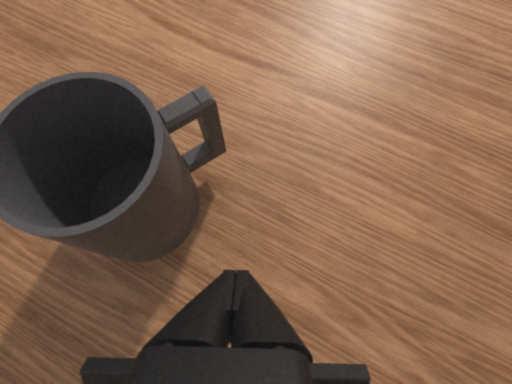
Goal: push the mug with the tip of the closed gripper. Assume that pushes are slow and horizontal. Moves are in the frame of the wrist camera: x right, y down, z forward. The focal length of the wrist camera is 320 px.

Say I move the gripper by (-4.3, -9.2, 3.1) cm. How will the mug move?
It slides, and turns counterclockwise by about 15° (seen from above).
